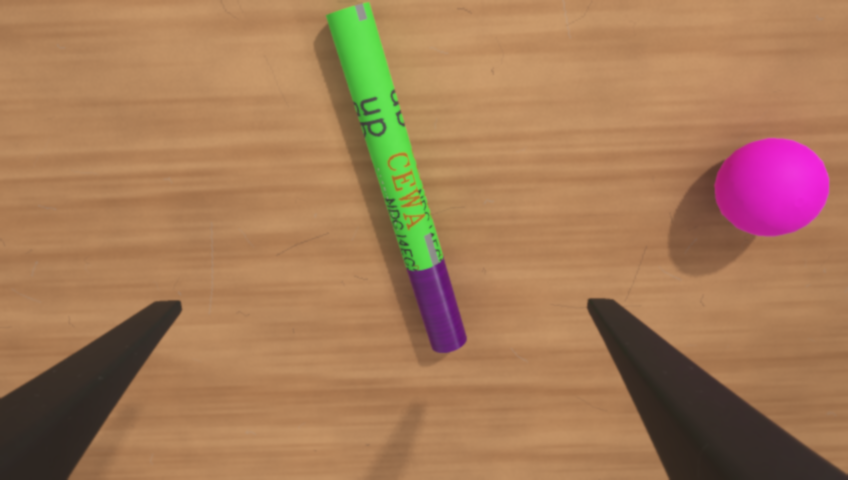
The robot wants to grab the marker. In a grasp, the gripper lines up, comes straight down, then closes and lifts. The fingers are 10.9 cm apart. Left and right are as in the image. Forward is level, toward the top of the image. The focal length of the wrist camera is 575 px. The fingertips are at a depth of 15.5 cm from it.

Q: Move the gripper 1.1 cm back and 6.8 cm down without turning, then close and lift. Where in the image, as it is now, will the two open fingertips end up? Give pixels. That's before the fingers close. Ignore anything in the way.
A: (253, 247) and (535, 246)

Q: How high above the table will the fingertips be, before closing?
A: 2.0 cm

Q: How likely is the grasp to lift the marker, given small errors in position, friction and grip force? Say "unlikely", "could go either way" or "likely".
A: unlikely
